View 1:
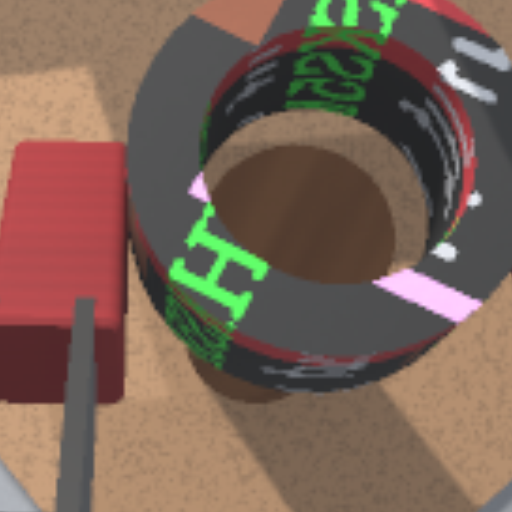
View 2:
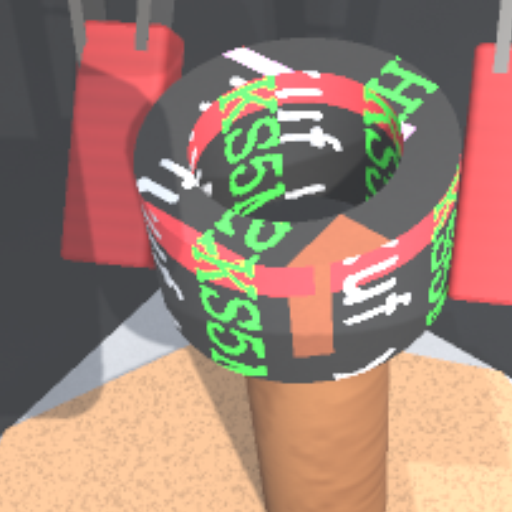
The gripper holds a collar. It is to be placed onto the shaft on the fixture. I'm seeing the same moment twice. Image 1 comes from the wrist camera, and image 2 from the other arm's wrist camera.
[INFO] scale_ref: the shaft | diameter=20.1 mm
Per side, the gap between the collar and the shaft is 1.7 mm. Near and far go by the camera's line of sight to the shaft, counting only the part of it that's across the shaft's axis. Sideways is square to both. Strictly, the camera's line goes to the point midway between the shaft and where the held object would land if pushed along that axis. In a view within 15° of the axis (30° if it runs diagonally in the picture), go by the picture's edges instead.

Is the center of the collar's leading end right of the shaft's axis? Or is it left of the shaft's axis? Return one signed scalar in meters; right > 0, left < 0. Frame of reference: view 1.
0.0005
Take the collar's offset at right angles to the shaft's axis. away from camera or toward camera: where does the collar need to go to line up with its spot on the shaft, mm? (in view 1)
toward camera, 0.6 mm
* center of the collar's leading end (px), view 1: (310, 218)
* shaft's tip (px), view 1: (298, 235)
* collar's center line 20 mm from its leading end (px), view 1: (338, 152)
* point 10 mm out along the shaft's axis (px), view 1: (309, 207)
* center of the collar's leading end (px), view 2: (303, 266)
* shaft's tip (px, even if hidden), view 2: (311, 288)
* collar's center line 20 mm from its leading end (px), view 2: (295, 147)
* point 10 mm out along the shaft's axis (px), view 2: (307, 235)
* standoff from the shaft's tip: 0.0048 m
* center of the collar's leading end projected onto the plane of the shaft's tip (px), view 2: (305, 290)
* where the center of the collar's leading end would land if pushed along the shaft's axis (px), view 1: (304, 231)
